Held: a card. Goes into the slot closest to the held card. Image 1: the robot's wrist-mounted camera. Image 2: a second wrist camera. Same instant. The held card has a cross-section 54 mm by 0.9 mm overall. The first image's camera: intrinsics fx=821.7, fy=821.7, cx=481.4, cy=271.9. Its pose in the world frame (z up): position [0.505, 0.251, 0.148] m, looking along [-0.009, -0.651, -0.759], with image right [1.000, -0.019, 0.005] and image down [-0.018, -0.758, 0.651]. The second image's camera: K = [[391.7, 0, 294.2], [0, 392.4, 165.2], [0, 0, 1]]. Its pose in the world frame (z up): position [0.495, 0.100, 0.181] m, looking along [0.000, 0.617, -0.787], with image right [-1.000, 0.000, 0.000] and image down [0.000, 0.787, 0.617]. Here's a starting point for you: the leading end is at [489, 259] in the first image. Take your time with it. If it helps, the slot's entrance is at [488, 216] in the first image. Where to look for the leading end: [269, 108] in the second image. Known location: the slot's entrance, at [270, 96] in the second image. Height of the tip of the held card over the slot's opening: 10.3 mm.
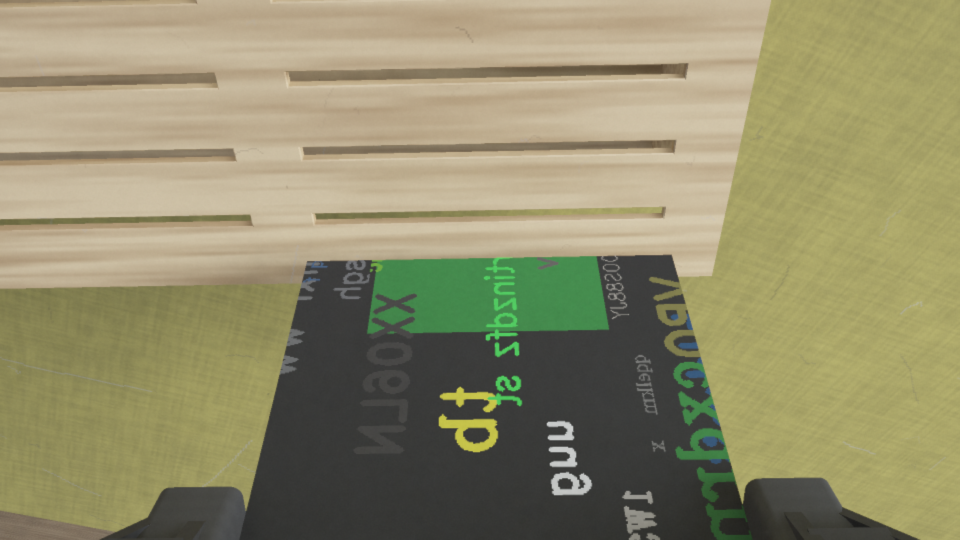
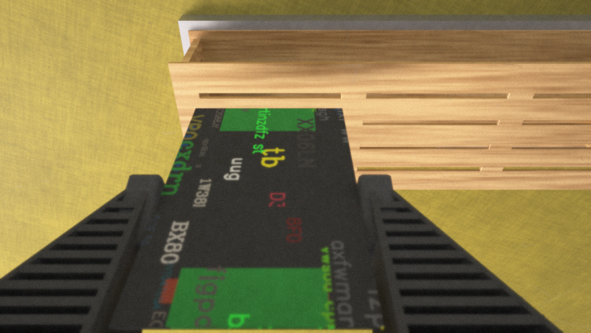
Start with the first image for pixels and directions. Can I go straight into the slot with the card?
Yes. It's lined up and straight, so guide it straight in.
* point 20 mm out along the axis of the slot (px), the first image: [489, 302]
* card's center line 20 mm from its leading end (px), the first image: [490, 357]
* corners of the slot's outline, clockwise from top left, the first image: [313, 214], [663, 207], [661, 218], [315, 225]
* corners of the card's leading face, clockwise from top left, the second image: [199, 107], [338, 107], [338, 109], [199, 109]
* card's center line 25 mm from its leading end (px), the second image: [264, 148]
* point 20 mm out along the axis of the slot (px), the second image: [267, 123]
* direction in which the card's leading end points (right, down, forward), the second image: [0.00, -0.62, 0.79]
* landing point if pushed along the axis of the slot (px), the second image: [270, 95]
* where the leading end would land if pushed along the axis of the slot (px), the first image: [488, 217]
